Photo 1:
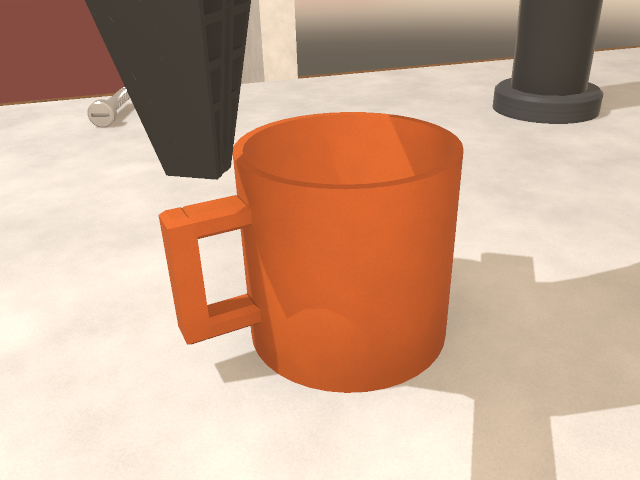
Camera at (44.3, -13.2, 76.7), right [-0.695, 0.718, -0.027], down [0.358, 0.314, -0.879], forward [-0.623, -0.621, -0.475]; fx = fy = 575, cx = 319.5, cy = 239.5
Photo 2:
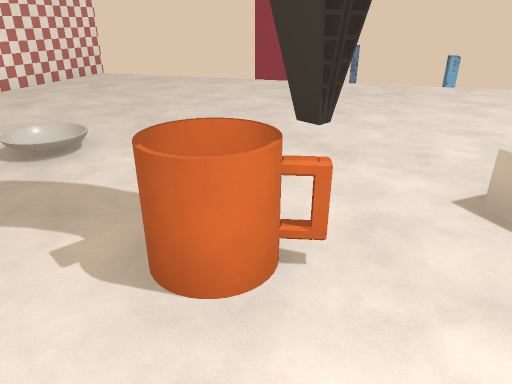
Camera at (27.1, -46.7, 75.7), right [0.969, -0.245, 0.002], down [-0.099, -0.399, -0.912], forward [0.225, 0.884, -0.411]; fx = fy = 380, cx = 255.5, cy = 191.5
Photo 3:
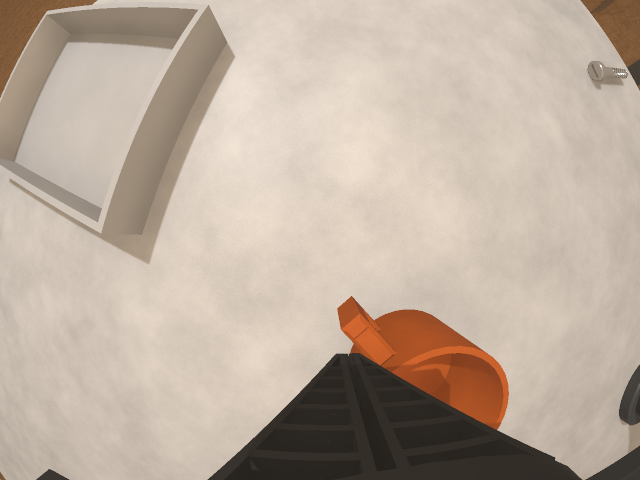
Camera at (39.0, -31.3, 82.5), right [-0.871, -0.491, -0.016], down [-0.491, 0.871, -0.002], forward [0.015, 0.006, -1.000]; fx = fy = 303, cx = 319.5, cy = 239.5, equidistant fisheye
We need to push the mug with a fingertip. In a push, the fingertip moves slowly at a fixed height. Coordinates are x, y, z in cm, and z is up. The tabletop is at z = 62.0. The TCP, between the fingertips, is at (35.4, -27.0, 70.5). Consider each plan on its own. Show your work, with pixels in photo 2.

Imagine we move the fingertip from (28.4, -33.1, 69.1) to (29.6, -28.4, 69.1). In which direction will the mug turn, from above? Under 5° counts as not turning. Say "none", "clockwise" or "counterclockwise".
Center of mass: (222, 210)
Path: (202, 204) to (215, 162)
The line of the push goes through the center of mass.
That leaves almost no lever to turn it.
Answer: none

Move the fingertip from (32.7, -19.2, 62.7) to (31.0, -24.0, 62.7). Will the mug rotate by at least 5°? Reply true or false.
Center of mass: (222, 210)
Path: (238, 195) to (229, 226)
The line of the push goes through the center of mass.
That leaves almost no lever to turn it.
Answer: false

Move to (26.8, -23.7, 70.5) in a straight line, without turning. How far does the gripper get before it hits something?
Path of the gripper's tip: (313, 121) to (154, 116)
Height above the table: 8.5 cm to 8.5 cm
Nothing is in the way.
Answer: All the way

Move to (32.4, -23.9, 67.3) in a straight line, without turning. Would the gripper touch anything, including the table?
Path of the gripper's tip: (313, 121) to (248, 162)
Height above the table: 8.5 cm to 5.3 cm
After 1.8 cm, a finger hits the mug at (272, 126).
Answer: Yes.
